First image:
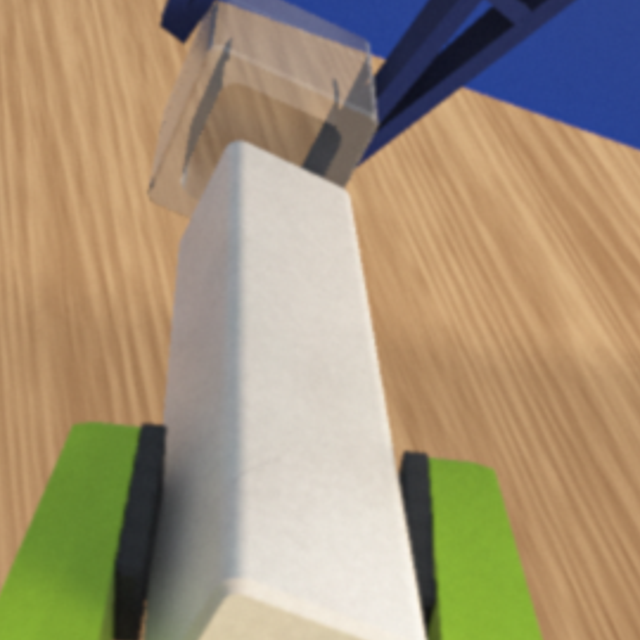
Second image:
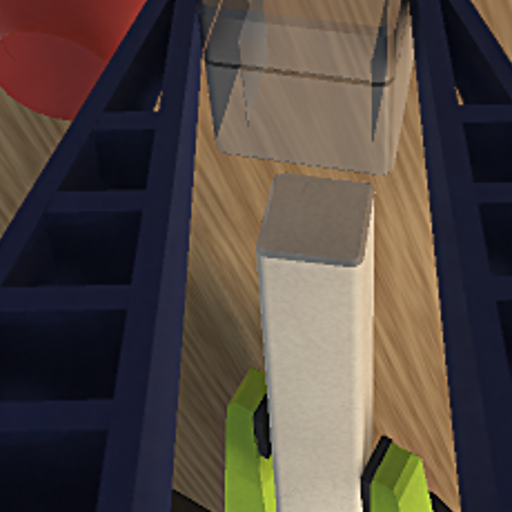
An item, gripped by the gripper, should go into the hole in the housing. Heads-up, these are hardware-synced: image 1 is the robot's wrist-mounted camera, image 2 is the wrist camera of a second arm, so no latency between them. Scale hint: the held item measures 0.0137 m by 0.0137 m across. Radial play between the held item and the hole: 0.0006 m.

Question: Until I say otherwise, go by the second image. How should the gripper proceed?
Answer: Tilt the item's tail end 4° to the far side, pivoting on its tip. Turn it 2° counterclockwise, as seen from its tail end. Shift the item 1.1 mm right and 2.7 mm to the far side. Then slide it straight in.
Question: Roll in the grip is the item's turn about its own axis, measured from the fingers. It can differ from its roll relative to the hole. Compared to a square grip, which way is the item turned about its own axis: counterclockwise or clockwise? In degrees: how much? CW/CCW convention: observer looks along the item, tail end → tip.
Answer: clockwise, 21°
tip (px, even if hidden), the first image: (263, 221)
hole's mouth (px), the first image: (260, 161)
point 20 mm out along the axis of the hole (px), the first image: (255, 245)
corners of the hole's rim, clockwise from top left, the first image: (226, 76), (347, 131), (291, 238), (176, 190)
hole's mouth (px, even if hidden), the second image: (319, 96)
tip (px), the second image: (316, 215)
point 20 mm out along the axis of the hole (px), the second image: (323, 195)
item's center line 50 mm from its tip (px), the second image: (323, 429)
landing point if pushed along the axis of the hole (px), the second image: (310, 114)
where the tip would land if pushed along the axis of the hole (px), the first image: (267, 137)
